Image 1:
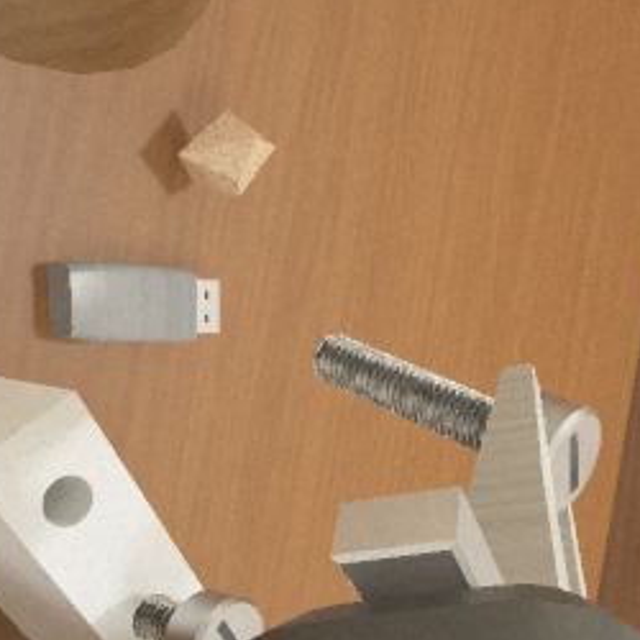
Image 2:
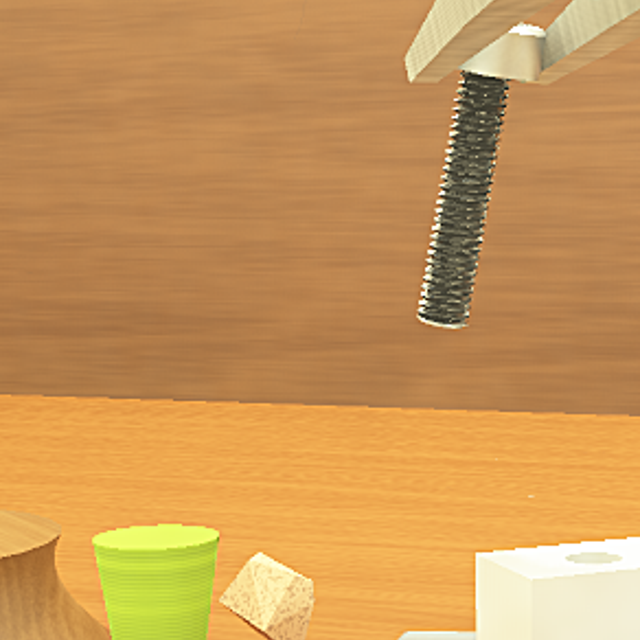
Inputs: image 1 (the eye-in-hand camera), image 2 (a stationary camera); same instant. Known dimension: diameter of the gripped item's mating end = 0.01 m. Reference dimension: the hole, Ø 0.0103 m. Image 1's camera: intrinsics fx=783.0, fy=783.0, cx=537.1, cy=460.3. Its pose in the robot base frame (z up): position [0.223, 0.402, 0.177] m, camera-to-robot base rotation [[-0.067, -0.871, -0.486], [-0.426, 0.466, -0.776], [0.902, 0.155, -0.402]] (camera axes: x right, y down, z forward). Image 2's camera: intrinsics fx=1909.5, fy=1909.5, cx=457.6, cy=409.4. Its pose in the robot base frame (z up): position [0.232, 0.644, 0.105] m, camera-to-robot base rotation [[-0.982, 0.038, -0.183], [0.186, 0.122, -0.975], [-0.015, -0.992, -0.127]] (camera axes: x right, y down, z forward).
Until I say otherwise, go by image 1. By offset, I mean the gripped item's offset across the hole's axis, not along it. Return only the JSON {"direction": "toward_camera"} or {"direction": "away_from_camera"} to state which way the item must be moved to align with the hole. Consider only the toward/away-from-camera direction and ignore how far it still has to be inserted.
{"direction": "toward_camera"}
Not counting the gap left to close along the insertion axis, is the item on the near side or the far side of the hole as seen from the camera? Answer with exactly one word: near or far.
far
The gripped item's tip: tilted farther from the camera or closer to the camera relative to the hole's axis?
Farther
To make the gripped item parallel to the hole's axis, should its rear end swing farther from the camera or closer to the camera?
Farther
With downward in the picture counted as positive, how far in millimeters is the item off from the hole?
-37.1 mm
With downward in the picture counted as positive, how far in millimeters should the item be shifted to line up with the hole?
+37.1 mm
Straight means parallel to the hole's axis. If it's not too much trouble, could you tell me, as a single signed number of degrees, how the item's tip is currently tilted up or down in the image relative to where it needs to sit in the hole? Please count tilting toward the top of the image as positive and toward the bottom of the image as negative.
+13°
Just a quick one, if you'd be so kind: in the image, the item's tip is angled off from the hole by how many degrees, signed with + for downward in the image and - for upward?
-13°
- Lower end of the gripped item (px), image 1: (330, 356)
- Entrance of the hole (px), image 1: (68, 501)
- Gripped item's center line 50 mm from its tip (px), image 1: (539, 448)
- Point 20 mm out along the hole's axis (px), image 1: (141, 520)
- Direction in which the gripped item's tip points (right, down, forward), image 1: [-0.82, -0.37, 0.44]
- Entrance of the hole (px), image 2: (593, 558)
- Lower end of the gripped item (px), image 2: (441, 322)
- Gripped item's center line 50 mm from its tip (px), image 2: (489, 58)
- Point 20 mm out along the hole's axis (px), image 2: (592, 444)
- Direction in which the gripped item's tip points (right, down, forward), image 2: [-0.18, 0.95, 0.25]
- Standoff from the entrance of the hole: 38.8 mm
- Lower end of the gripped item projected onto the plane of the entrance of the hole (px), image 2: (445, 525)
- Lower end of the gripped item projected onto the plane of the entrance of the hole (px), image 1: (187, 338)
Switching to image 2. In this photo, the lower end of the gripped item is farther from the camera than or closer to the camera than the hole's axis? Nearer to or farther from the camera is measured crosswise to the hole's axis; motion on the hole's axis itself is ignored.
Farther
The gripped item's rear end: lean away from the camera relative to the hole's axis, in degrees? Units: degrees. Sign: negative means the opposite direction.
-7
